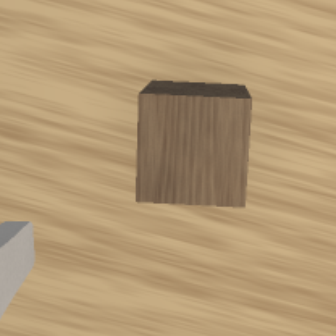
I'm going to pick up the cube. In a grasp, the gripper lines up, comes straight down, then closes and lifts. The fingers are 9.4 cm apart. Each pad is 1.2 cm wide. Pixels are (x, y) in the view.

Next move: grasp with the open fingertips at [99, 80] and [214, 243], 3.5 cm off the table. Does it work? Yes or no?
No
